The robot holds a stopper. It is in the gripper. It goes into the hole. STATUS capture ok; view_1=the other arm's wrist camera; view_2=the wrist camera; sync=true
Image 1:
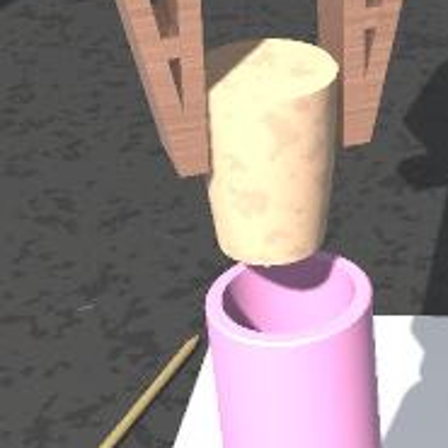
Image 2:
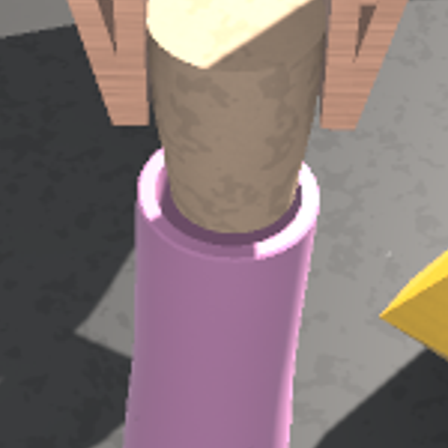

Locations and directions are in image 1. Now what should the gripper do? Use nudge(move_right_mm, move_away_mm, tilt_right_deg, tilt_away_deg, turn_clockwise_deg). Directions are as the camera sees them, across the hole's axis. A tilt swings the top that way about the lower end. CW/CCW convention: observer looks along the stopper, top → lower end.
nudge(1.7, -5.7, -3, 0, 0)
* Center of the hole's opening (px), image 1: (288, 293)
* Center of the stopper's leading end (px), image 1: (271, 236)
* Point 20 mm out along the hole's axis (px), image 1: (277, 178)
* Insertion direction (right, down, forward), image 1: [0.02, 0.89, 0.46]
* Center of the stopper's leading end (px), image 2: (233, 187)
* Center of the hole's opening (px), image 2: (229, 190)
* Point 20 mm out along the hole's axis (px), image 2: (239, 79)
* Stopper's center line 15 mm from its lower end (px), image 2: (235, 100)
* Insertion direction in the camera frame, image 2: [-0.12, 0.71, 0.69]
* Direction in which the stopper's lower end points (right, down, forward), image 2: [-0.07, 0.72, 0.69]
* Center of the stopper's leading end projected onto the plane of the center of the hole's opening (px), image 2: (229, 223)
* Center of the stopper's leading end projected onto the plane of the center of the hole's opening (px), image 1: (275, 273)
